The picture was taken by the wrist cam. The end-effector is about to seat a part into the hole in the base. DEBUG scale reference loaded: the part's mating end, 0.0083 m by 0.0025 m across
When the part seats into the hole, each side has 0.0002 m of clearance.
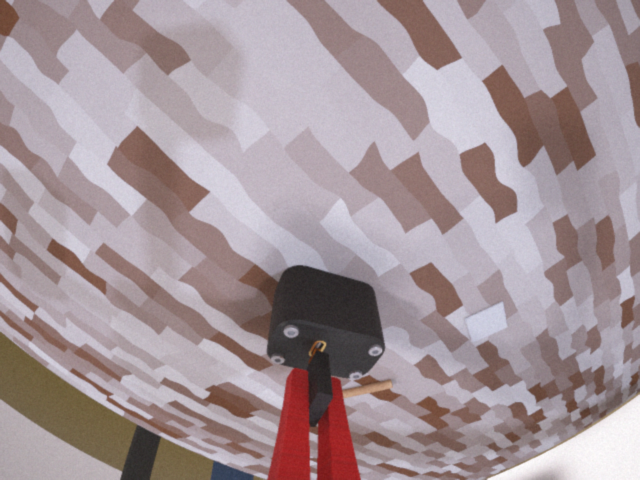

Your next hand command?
Tilt the part's back end 18° to the far side, pivoting on its tip. Turn it 3° counterclockwise, as seen from its back end. Shift the part 1 mm right and 3 mm to the near side. Then push it straight in.
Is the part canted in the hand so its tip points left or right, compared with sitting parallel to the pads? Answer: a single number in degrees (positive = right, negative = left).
6
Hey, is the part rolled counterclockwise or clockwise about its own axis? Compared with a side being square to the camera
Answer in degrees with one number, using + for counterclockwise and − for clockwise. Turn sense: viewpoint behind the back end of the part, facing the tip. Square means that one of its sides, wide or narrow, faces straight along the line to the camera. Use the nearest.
-24
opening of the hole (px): (317, 349)
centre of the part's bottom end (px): (314, 356)
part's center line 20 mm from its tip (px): (315, 388)
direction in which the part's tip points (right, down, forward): [-0.02, -0.26, 0.97]
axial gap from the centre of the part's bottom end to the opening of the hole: 1 mm
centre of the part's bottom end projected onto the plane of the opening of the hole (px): (314, 353)
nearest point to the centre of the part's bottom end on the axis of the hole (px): (317, 351)
